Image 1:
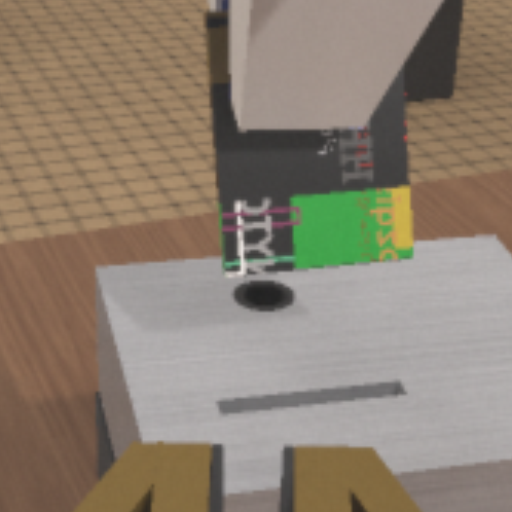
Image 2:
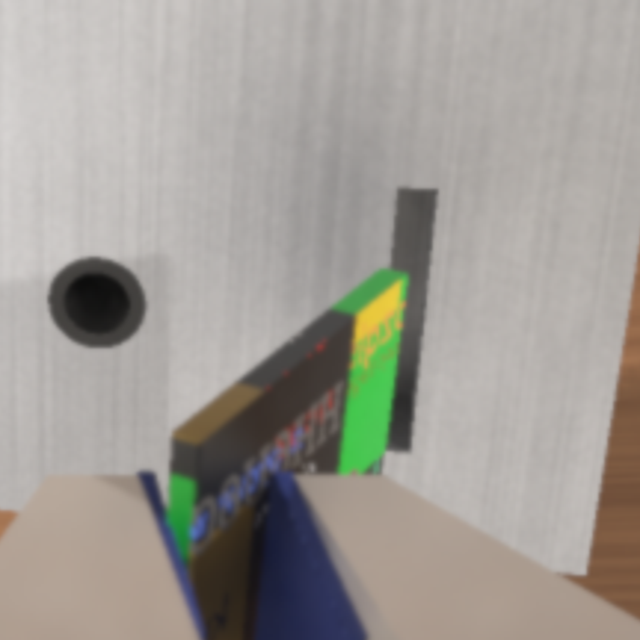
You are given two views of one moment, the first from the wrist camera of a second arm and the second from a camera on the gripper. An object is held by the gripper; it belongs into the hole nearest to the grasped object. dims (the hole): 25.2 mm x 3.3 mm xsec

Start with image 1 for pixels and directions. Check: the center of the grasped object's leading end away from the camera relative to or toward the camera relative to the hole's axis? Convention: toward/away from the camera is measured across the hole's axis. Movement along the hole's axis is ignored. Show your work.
Image 1: leading end at (319, 267), hole at (312, 397)
Image 2: leading end at (377, 410), hole at (404, 324)
Let g be the gap along the axis, d the offset away from image 1's camera, and s the offset to the right in image 1
s ≈ -0.3 mm
In image 1 it looks 16.3 mm out along the axis: 0.83 g + 0.56 d = 16.3
In image 2 it looks -1.6 mm across the axis (right is positive): -0.94 d + 0.33 s = -1.6
Solving: g = 18.6 mm, d = 1.6 mm
Answer: away

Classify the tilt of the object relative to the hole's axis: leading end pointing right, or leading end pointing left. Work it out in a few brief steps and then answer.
Leading end at (319, 267)
10 mm back along its center line: (314, 187)
If it were straight, that would be at (323, 194)
The difference has a component of 10.5 px left
At about 8.16 px/mm, that's 10.5 / 8.16 = 1.3 mm
Its back end leans asin(1.3 / 10) = 7° that way, so its leading end points right
Answer: right

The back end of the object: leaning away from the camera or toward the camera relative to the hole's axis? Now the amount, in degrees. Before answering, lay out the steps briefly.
If it were straight, the object would be seen about 62° from end-on
It's seen about 81° from end-on
Its back end leans 81 - 62 = 19° away from the camera, so its leading end points toward the camera
Answer: away, 19°
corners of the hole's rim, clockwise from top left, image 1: (215, 400), (399, 380), (407, 394), (221, 414)
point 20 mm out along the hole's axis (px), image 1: (321, 263)
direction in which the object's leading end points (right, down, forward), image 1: [0.07, 0.98, 0.17]
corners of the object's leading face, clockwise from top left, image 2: (382, 266), (409, 272), (373, 543), (349, 535)
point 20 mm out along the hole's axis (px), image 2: (398, 422)
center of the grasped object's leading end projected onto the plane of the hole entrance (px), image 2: (385, 321)
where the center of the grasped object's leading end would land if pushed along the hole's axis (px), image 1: (311, 390)
